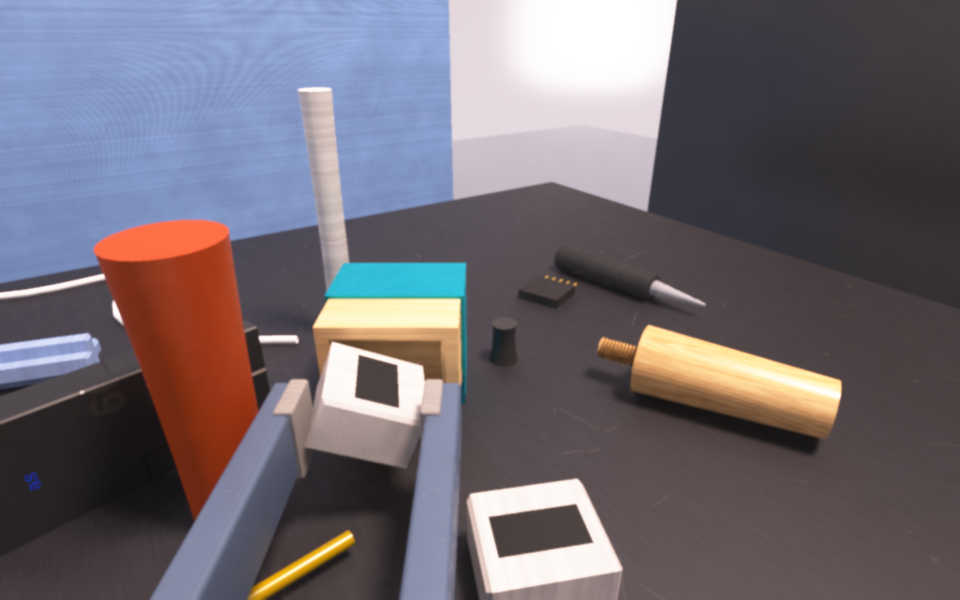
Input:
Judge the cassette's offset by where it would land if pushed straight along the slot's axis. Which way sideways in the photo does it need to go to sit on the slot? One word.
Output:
right
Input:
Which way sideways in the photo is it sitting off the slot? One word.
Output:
left
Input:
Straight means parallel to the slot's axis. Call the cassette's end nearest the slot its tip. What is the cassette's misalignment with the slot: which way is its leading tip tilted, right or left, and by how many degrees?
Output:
Left, 8 degrees
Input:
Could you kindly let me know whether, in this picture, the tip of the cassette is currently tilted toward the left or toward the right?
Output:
The tip is tilted toward the left.
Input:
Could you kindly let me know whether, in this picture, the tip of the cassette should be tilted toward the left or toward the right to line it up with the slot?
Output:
The tip should be tilted toward the right.
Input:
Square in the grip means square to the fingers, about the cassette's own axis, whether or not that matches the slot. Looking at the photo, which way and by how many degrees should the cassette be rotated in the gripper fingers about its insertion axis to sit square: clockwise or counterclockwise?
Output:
counterclockwise, 22°
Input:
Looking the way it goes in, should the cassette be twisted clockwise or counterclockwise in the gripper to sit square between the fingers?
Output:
It should be twisted counterclockwise in the gripper.
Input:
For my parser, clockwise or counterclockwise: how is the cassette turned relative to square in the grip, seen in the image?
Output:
clockwise
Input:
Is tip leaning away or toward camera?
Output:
away
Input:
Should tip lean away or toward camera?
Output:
toward
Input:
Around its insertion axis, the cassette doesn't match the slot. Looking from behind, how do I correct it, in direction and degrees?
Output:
Counter-clockwise by 22°
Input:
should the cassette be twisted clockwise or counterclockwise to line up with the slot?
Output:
counterclockwise
